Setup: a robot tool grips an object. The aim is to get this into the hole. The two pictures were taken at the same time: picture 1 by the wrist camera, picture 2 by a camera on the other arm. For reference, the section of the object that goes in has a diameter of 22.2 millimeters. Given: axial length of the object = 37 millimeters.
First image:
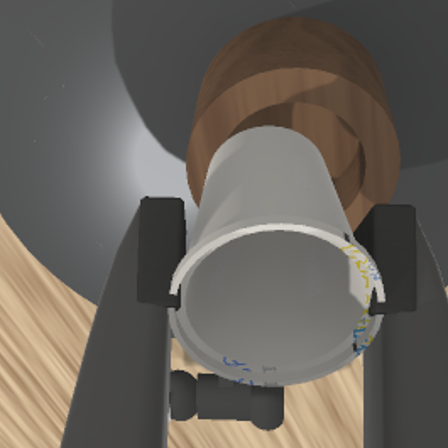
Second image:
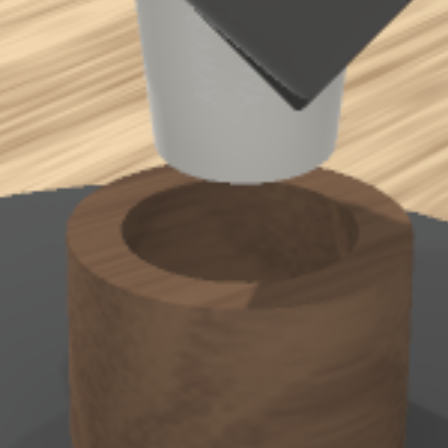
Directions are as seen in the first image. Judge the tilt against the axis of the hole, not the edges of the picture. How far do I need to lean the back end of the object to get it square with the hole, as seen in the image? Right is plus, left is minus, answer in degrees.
-3°
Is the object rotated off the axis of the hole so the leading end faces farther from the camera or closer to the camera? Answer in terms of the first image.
Closer
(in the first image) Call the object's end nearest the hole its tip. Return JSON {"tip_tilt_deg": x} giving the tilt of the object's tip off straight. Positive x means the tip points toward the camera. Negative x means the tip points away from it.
{"tip_tilt_deg": 2}
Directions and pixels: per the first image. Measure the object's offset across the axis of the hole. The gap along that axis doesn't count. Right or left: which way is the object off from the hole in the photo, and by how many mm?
Left, 4.8 mm
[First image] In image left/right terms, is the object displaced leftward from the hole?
Yes
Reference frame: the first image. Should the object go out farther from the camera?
Yes
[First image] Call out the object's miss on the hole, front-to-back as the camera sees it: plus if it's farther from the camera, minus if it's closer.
-3.2 mm
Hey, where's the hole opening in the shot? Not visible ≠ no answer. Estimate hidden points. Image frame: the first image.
(291, 170)
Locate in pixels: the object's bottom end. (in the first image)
(266, 179)
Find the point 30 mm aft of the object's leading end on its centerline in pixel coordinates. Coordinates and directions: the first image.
(273, 281)
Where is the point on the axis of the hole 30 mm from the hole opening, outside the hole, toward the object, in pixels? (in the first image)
(293, 258)
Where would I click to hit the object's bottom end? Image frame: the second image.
(245, 140)
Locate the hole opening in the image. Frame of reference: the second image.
(240, 228)
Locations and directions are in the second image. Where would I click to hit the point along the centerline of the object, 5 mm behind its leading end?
(245, 103)
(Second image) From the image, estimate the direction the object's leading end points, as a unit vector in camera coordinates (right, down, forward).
[0.01, 0.90, 0.44]
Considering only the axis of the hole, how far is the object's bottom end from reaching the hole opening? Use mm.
9.1 mm
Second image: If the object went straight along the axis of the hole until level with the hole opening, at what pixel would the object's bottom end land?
(244, 208)
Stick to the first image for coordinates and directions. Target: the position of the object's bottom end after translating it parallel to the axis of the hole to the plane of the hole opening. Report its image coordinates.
(267, 156)
